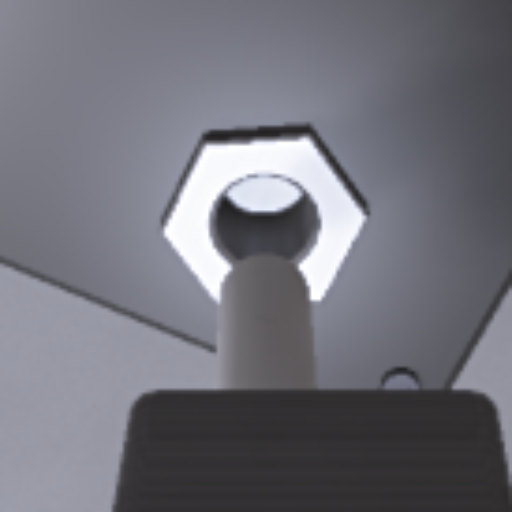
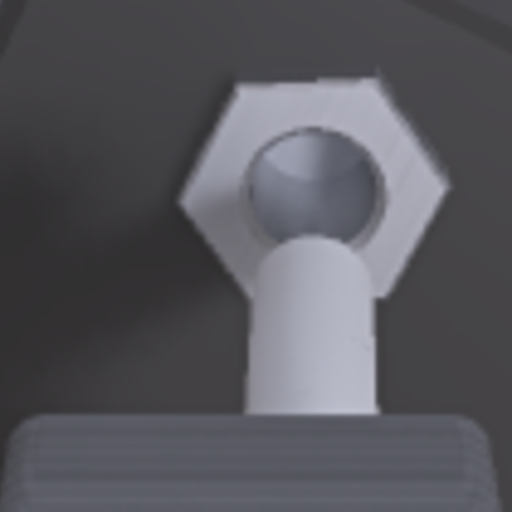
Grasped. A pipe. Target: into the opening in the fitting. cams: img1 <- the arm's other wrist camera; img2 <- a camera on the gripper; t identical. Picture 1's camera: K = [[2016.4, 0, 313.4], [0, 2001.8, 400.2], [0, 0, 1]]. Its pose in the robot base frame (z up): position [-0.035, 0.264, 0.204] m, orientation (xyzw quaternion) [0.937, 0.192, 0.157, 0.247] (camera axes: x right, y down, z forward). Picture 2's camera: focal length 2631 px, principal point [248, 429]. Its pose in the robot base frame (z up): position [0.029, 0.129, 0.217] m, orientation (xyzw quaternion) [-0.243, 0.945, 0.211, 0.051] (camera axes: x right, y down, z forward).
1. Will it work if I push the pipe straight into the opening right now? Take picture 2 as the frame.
Yes. It's lined up and straight, so slide it straight in.
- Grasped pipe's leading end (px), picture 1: [264, 296]
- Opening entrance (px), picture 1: [264, 225]
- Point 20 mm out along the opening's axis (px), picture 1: [265, 310]
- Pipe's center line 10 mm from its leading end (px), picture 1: [265, 343]
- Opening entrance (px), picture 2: [313, 197]
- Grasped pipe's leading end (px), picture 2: [312, 291]
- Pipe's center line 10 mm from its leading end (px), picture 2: [311, 354]
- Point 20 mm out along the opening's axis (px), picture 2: [311, 308]
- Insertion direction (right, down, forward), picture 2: [0.03, -0.46, 0.89]
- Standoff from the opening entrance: 17.0 mm
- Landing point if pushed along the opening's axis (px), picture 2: [313, 197]
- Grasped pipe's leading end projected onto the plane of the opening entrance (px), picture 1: [264, 224]
